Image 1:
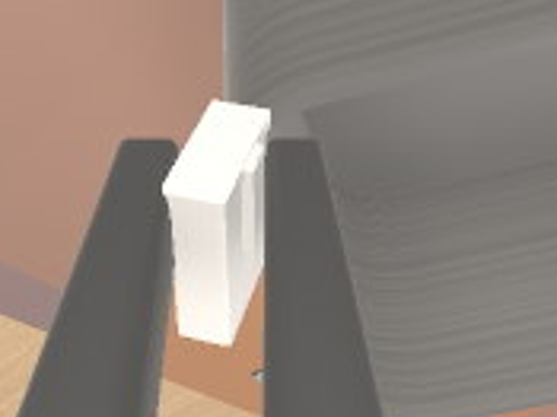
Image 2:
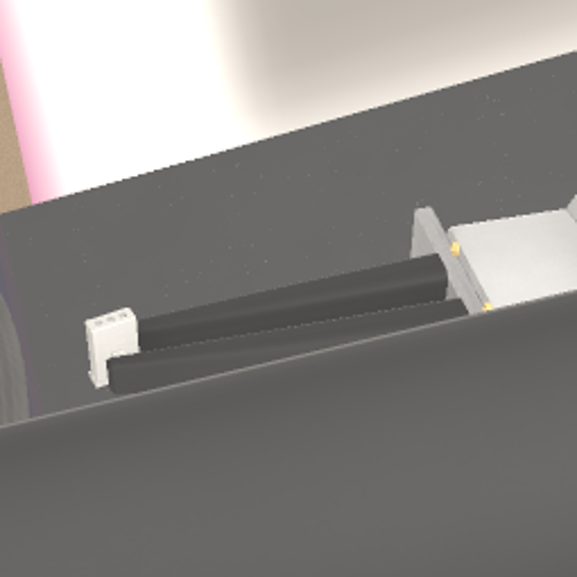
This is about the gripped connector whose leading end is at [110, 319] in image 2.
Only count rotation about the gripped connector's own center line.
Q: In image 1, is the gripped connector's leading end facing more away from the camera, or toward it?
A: Away
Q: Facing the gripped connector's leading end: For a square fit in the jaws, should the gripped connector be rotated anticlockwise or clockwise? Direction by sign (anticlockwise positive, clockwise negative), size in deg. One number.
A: -16
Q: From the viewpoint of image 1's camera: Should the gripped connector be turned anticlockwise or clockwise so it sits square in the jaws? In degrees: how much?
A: Anticlockwise, 16°
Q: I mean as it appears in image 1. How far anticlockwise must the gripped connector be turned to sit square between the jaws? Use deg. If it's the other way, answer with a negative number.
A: 16
